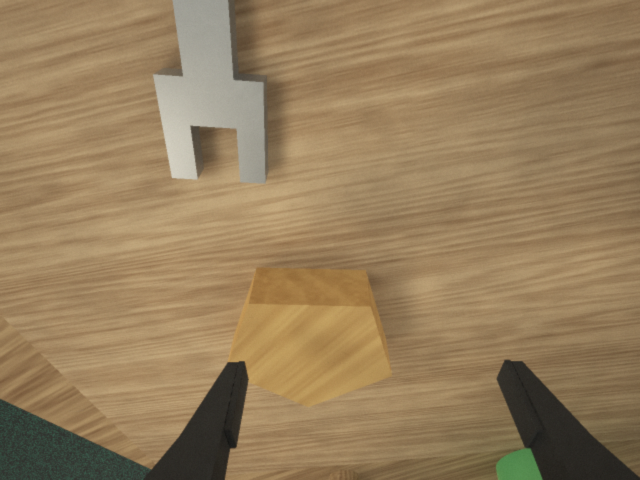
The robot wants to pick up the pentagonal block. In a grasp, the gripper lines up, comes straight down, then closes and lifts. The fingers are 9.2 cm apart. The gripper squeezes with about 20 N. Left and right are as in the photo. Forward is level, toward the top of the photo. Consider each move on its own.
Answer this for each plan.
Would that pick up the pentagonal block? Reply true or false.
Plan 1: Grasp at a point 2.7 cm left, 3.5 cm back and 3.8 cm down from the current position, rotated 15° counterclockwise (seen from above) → true
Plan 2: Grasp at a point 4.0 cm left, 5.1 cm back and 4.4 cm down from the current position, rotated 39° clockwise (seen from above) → true
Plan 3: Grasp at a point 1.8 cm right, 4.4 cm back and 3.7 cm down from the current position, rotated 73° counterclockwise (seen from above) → false
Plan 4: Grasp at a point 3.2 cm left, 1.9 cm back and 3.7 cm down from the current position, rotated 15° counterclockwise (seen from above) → true
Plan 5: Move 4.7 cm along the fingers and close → false
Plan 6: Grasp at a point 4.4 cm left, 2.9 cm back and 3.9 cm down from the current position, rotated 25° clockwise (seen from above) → false
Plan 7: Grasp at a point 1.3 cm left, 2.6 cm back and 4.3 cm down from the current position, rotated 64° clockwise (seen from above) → true
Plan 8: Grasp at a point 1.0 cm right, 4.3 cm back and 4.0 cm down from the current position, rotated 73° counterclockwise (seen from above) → false
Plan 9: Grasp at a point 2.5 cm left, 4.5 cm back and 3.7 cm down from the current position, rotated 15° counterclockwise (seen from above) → true
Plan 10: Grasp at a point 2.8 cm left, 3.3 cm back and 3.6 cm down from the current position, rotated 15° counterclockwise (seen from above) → true
